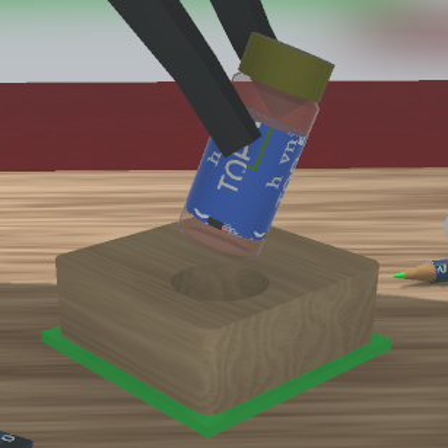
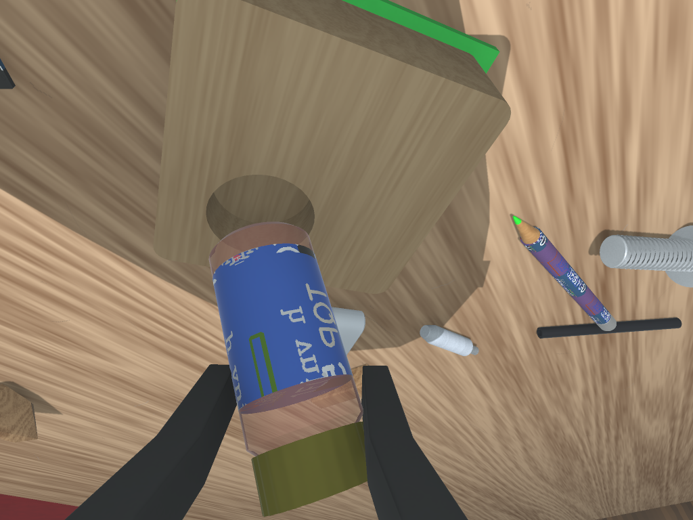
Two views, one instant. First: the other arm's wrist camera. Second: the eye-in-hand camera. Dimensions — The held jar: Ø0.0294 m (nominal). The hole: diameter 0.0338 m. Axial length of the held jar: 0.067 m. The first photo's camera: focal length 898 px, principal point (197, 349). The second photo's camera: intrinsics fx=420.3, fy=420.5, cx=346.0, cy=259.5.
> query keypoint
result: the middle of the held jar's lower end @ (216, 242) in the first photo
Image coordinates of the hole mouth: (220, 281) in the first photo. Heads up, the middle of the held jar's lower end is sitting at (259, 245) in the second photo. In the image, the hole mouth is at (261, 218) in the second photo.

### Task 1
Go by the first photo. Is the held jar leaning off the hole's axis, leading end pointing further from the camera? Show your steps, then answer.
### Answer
If it were straight, the held jar would be seen about 70° from end-on
It's seen about 75° from end-on
Its tail end leans 75 - 70 = 5° further from the camera, so its leading end points nearer to the camera
Final answer: No

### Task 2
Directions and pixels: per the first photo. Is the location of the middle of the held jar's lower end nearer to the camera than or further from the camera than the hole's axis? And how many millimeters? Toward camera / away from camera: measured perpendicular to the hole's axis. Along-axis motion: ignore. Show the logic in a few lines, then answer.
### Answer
The first photo: leading end at (216, 242), hole at (220, 281)
The second photo: leading end at (259, 245), hole at (261, 218)
Let g be the gap along the axis, d the offset away from the first photo's camera, and s the offset to the right in the first photo
s ≈ -1.4 mm
In the first photo it looks 13.1 mm out along the axis: 0.93 g + 0.38 d = 13.1
In the second photo it looks -0.2 mm across the axis (right is positive): 0.82 d + 0.57 s = -0.2
Solving: g = 13.8 mm, d = 0.7 mm
Final answer: 0.7 mm further

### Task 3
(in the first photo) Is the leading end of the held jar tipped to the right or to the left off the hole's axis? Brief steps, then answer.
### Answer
Leading end at (216, 242)
50 mm back along its center line: (272, 100)
If it were straight, that would be at (218, 91)
The difference has a component of 54.9 px to the right
At about 3.18 px/mm, that's 54.9 / 3.18 = 17.3 mm
Its tail end leans asin(17.3 / 50) = 20° that way, so its leading end points to the left
Final answer: Left
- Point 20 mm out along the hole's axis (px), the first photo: (221, 226)
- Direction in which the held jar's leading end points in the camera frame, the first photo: [-0.35, 0.86, 0.37]
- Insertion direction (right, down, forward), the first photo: [0.00, 0.89, 0.45]
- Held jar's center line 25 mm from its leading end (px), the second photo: (279, 325)
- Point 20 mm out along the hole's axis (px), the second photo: (259, 265)
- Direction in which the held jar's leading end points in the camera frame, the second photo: [-0.30, -0.87, 0.40]
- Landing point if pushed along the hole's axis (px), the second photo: (261, 214)
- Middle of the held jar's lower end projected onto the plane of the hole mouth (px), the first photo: (216, 280)

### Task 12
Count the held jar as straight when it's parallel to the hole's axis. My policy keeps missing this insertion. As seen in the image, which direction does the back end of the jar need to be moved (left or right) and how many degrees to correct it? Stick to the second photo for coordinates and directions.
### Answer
Left, 15 degrees
